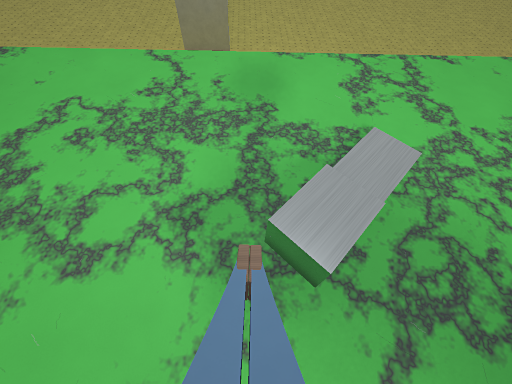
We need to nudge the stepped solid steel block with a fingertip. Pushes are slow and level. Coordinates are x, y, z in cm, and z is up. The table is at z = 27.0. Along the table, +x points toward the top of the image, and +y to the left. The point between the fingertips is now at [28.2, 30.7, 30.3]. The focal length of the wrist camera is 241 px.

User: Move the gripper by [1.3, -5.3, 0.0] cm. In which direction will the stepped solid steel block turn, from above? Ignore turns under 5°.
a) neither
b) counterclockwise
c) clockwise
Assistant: b

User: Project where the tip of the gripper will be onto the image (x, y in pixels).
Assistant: [332, 234]

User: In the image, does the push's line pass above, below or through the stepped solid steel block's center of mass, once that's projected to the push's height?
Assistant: Below it

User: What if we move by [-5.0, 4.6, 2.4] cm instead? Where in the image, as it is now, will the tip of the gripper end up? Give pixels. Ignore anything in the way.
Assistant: [136, 352]

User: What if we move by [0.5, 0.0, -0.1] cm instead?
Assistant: [249, 245]
